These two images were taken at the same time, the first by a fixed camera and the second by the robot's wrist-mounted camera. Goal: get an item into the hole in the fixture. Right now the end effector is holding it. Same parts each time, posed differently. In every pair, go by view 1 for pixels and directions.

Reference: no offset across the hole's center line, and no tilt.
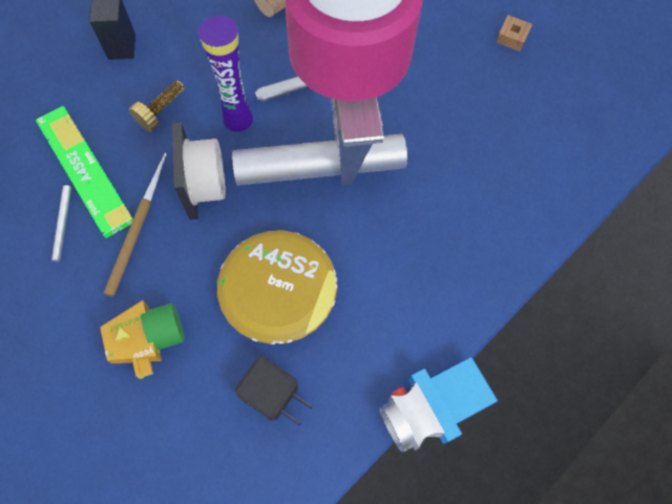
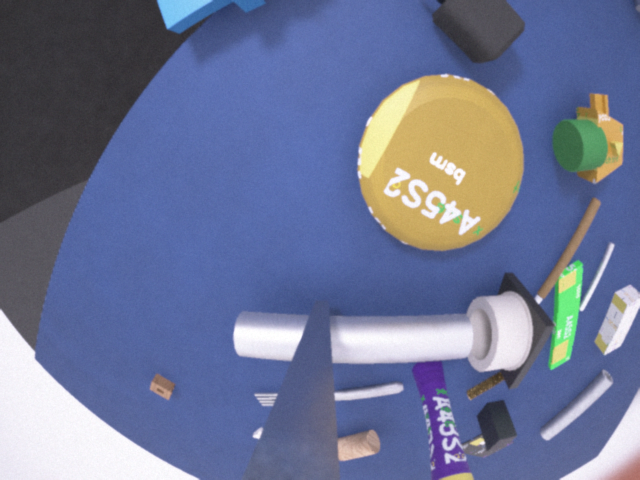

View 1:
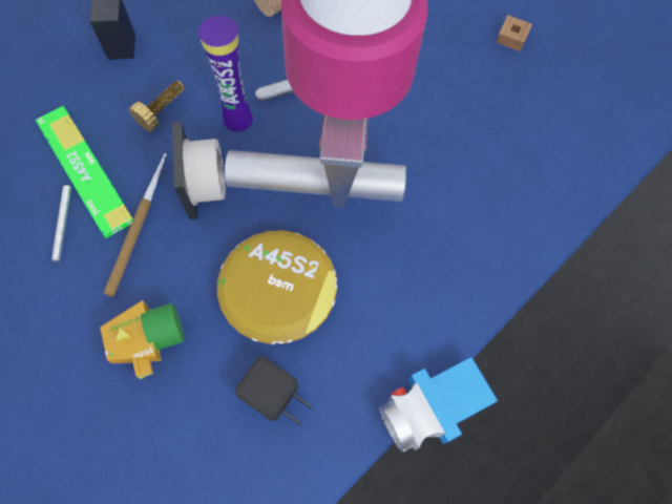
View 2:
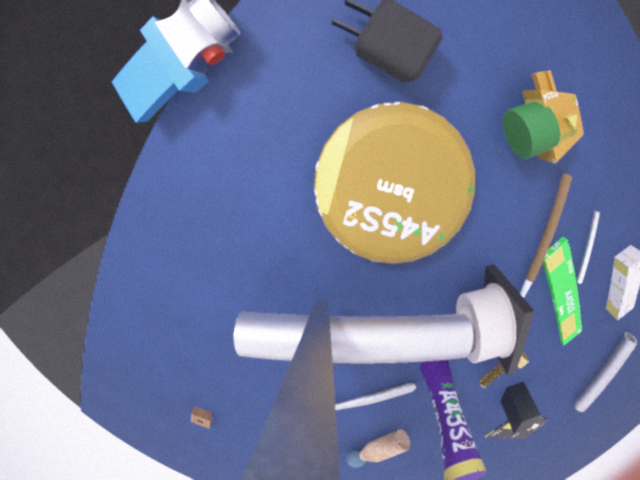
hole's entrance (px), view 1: (220, 169)
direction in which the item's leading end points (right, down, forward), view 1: [-1.00, -0.09, 0.00]

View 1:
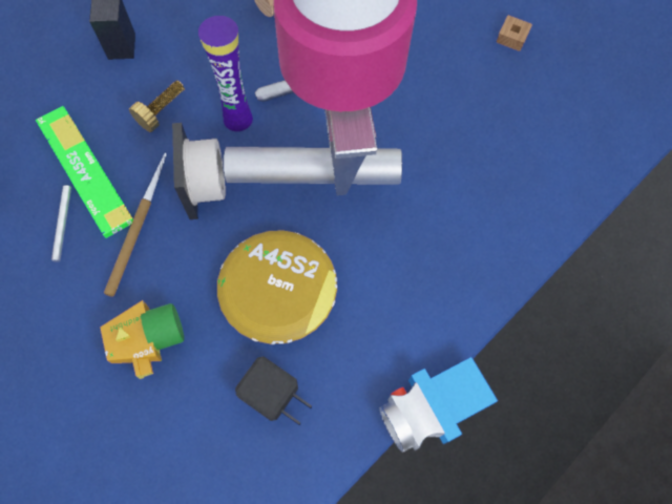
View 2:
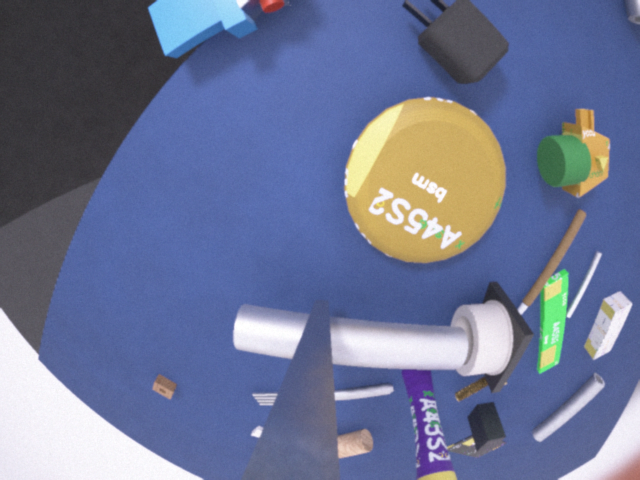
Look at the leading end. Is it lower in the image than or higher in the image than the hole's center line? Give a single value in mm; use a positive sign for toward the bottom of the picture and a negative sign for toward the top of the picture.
-3
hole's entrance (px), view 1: (220, 169)
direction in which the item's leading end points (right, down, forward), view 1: [-1.00, -0.01, -0.01]

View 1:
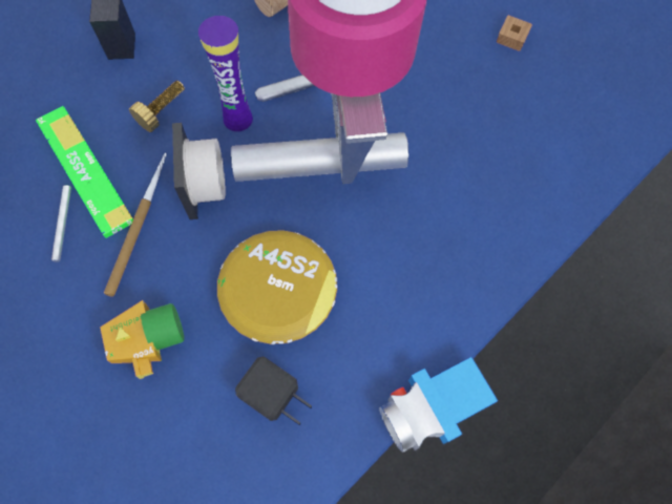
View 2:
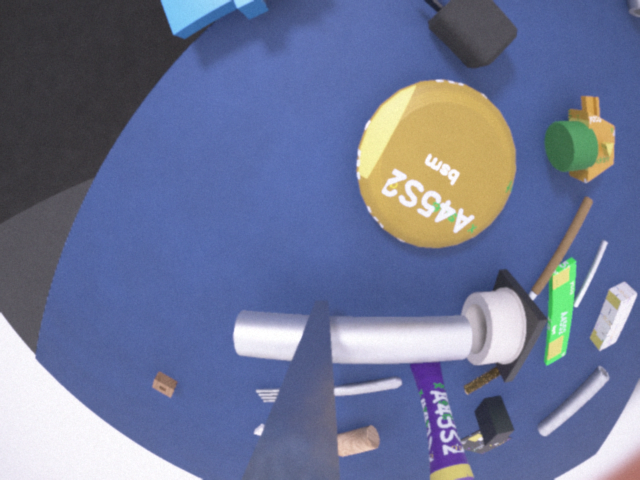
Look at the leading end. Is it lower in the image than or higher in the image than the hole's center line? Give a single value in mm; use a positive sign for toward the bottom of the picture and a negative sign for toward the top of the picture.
-3
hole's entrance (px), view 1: (220, 169)
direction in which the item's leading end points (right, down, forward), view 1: [-0.99, 0.09, -0.06]

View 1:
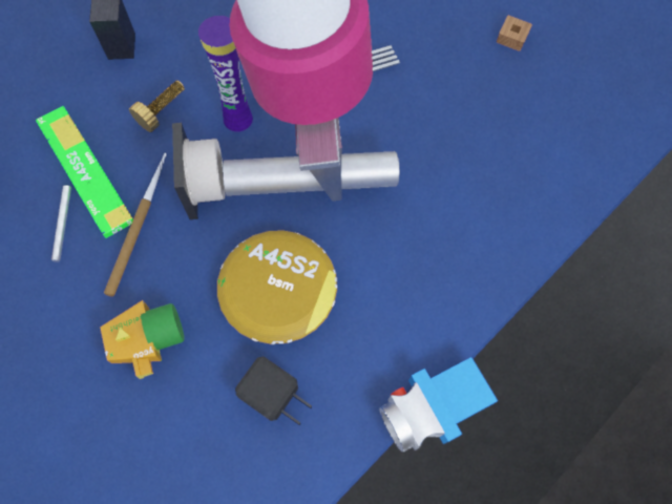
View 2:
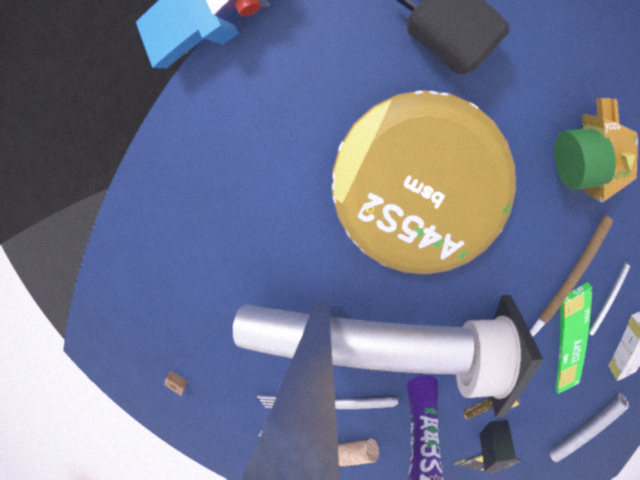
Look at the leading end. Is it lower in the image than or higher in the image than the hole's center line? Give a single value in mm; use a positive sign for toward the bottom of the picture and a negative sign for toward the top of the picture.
7
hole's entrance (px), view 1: (220, 169)
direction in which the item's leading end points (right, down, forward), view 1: [-0.99, 0.06, -0.08]
